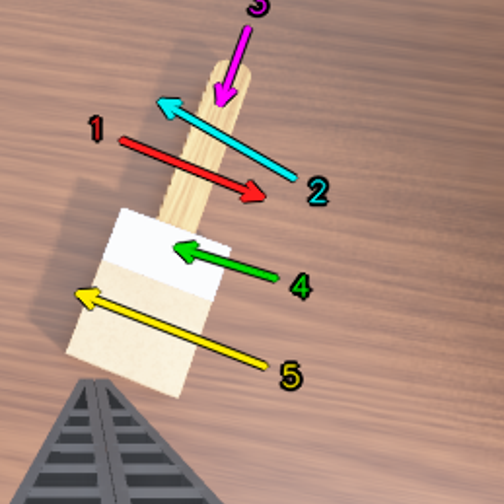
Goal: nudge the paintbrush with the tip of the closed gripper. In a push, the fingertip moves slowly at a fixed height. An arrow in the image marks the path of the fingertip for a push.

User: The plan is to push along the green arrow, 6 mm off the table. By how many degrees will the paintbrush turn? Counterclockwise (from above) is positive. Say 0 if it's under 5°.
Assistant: 0
